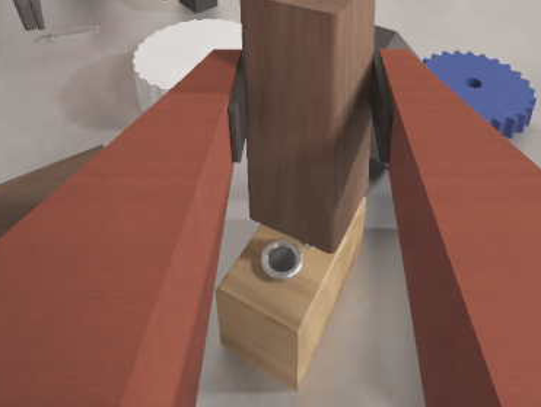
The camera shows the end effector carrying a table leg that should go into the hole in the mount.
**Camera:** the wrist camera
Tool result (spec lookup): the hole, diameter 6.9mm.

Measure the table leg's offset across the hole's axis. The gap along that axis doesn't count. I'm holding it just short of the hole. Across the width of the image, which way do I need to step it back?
To the left.
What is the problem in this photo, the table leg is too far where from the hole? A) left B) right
B
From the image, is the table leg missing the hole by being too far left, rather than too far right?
No
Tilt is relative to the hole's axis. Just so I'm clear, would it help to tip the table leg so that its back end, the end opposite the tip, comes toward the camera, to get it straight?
Yes
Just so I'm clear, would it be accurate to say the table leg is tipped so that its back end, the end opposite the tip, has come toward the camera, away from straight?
No
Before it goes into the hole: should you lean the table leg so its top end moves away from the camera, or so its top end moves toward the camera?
toward
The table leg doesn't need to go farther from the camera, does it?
No, it doesn't.
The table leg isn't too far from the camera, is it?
Yes, it is.
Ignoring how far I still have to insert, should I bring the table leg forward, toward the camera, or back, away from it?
I should bring it forward.
